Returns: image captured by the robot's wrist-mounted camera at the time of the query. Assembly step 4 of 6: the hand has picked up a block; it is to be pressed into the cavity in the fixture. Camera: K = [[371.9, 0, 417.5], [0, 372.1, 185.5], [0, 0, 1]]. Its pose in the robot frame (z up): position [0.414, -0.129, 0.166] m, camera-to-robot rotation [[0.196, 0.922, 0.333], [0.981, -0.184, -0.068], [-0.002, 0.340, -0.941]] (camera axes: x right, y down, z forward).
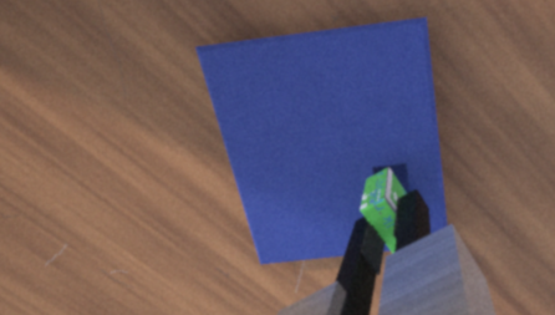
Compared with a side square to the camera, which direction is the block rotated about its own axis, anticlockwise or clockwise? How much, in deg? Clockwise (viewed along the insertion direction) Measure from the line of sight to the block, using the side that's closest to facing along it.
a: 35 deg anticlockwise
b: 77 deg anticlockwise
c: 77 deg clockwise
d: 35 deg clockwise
a

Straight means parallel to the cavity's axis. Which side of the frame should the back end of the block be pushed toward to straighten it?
Left

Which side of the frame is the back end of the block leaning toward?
Right

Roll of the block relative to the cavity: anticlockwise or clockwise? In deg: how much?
23 deg anticlockwise

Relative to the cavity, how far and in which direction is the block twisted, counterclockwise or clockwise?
It's twisted 23° counterclockwise.

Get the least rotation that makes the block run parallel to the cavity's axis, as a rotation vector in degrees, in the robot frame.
[0, -8, 0]

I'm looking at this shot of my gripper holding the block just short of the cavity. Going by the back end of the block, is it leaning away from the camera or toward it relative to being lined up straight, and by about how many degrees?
Away from the camera, 8°

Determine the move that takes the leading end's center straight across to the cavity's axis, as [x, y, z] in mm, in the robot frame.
[1.8, -0.3, 0.0]

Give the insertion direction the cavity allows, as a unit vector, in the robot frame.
[0.00, 0.00, -1.00]

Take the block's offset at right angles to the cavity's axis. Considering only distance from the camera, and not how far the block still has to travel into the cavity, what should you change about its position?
Move it farther from the camera

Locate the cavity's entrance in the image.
(393, 194)

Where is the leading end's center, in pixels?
(392, 193)

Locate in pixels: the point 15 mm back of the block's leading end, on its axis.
(390, 214)

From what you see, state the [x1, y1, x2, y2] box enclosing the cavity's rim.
[373, 164, 412, 222]

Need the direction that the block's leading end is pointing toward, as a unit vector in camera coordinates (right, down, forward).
[-0.02, -0.47, 0.88]

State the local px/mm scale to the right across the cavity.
2.6

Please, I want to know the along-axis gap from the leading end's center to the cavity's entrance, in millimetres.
3.5

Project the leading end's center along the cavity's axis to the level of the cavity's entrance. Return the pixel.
(393, 189)

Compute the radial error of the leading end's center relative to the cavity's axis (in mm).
1.8
